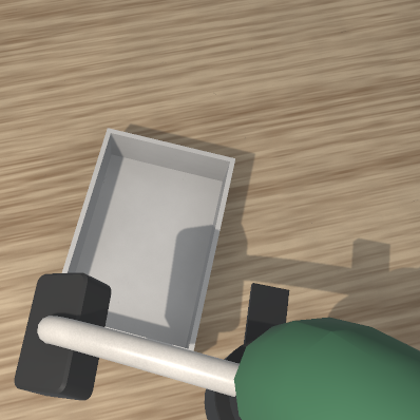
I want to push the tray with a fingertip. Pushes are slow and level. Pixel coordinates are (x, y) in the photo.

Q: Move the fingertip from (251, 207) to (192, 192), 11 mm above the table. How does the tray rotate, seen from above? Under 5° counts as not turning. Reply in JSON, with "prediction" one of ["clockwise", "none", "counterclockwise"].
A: {"prediction": "counterclockwise"}
